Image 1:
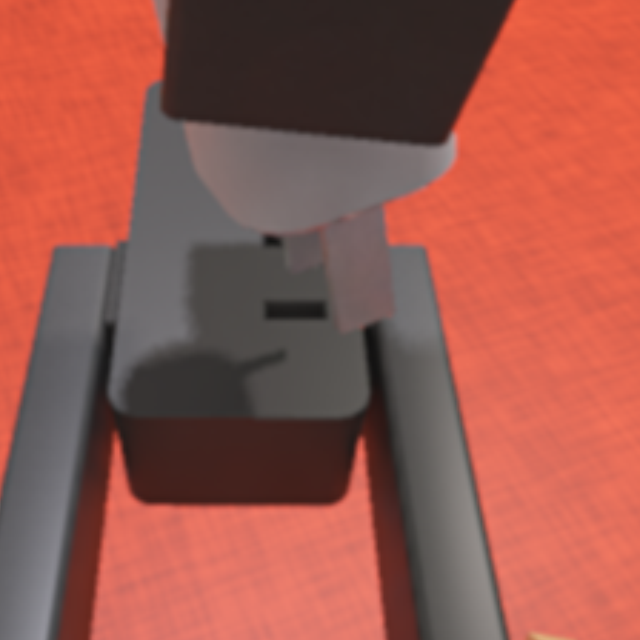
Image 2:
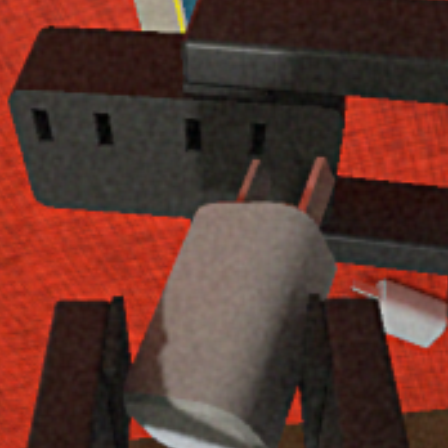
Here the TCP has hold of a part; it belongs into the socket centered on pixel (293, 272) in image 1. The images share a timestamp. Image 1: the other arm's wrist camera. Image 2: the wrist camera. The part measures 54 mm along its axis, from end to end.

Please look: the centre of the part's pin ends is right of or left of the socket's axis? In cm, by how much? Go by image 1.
0.6 cm right
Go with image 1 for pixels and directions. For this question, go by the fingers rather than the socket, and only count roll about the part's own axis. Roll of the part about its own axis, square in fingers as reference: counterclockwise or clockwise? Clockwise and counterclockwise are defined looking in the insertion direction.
counterclockwise
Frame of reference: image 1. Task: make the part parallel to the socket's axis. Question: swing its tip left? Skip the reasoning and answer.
yes
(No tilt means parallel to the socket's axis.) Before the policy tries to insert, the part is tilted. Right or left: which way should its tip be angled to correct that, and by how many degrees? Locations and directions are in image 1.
Left, 13 degrees
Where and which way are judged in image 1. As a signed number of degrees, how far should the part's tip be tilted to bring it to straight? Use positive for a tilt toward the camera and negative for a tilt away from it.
-11°
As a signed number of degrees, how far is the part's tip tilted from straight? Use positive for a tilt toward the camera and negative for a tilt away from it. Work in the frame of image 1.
+11°
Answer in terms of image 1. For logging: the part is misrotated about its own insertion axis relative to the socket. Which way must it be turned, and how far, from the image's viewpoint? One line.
clockwise 22 degrees
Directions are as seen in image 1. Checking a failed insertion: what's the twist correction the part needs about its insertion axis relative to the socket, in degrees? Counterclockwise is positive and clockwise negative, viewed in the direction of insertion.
-22°
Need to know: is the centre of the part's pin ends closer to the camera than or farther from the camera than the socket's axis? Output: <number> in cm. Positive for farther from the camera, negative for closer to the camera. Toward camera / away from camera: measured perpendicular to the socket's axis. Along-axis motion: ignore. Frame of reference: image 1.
-1.4
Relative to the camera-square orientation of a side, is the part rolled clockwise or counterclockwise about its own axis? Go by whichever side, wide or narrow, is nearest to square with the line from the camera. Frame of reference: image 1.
counterclockwise
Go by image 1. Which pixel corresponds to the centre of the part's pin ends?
(338, 292)
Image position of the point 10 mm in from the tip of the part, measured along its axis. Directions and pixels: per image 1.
(327, 215)
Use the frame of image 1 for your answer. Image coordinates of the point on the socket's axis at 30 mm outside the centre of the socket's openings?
(308, 76)
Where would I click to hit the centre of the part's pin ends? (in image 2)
(294, 168)
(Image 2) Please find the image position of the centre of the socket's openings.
(225, 138)
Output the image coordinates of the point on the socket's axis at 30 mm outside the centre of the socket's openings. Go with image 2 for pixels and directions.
(203, 248)
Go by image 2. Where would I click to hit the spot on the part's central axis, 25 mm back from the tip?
(251, 283)
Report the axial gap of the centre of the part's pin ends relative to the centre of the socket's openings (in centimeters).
1.2
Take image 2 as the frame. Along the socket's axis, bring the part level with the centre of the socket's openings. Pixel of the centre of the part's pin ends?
(299, 126)
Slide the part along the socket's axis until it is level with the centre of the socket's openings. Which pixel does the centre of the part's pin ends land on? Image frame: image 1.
(329, 358)
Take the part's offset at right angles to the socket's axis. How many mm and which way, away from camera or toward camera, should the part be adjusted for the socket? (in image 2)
5 mm away from the camera.
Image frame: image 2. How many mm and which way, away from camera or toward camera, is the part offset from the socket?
5 mm toward the camera.
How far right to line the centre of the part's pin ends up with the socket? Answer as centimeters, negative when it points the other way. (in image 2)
-1.4
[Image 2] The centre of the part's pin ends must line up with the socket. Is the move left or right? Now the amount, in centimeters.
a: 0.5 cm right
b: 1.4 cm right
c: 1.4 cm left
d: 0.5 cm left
c
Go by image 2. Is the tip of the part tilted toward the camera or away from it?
toward
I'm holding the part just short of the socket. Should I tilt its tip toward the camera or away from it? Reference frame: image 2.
Away from the camera.
